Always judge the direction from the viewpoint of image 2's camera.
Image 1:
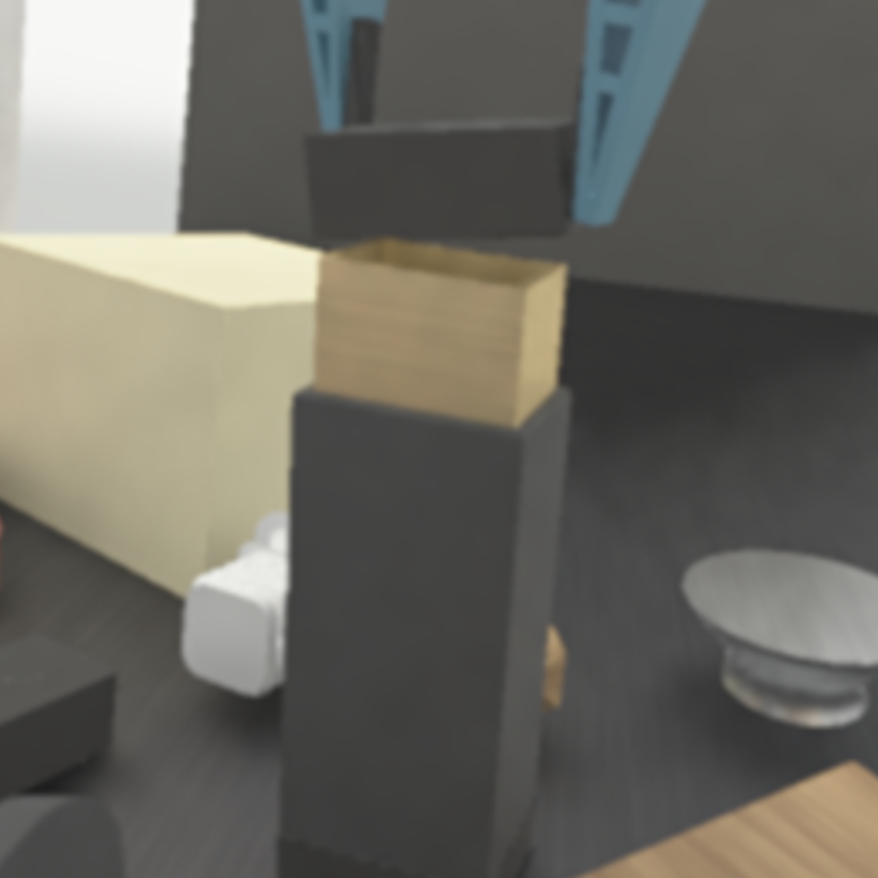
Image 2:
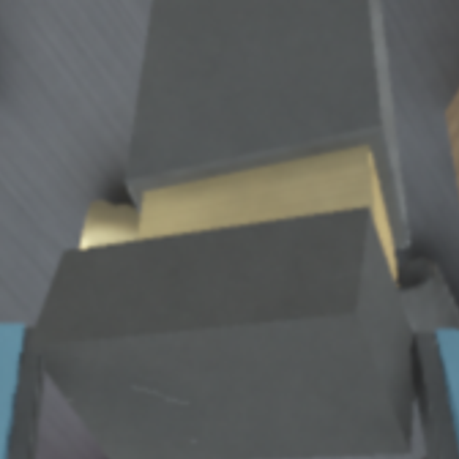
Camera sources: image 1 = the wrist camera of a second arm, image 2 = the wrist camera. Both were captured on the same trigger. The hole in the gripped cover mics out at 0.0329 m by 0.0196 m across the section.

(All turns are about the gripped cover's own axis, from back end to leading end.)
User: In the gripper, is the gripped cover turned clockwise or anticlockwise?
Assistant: Anticlockwise
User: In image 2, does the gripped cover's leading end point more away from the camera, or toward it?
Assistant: Away
